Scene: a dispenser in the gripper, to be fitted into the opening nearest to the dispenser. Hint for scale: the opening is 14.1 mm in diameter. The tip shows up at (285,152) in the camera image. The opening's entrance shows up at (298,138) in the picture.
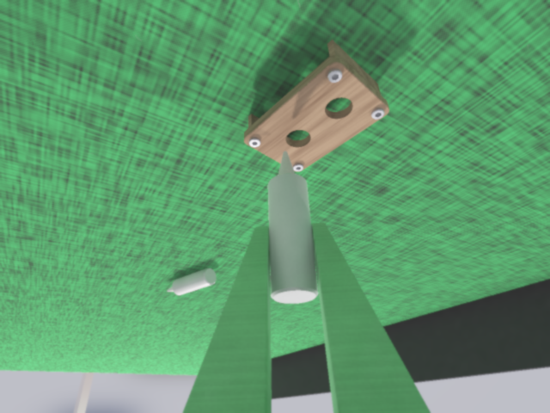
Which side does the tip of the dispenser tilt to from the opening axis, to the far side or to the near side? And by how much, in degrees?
0.0°
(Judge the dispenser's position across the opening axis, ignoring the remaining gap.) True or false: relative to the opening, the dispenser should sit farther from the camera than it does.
True
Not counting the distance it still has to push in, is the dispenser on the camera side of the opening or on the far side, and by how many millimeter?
On the camera side, 2 mm.
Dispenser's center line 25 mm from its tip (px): (287,191)
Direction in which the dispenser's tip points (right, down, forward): [-0.03, -0.85, 0.53]
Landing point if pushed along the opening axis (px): (284,137)
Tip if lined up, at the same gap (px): (299,153)
